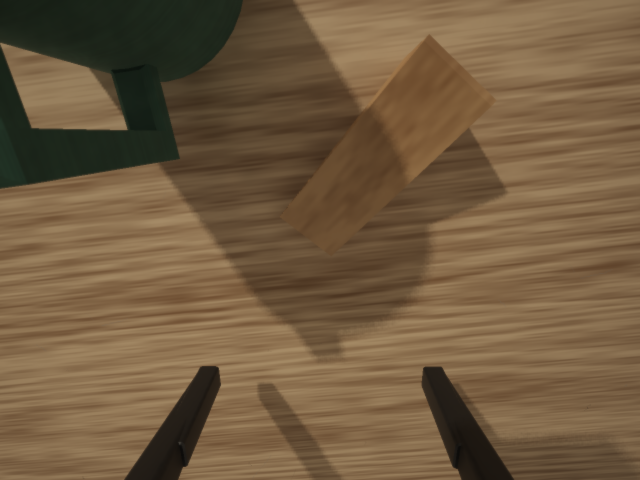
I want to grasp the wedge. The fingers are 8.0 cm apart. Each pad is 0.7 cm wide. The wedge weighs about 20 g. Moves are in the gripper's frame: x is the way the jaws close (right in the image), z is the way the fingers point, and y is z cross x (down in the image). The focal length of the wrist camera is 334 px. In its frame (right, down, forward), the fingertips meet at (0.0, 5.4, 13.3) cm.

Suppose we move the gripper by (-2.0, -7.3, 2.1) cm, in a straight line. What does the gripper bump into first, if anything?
The wedge

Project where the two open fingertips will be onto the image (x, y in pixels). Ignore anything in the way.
(166, 186) and (369, 184)

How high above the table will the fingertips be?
0.3 cm

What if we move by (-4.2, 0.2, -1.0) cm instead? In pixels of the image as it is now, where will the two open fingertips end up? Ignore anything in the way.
(100, 399) and (314, 400)

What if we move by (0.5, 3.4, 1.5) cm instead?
(247, 414) and (418, 414)

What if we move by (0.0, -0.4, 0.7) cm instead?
(224, 356) and (418, 356)
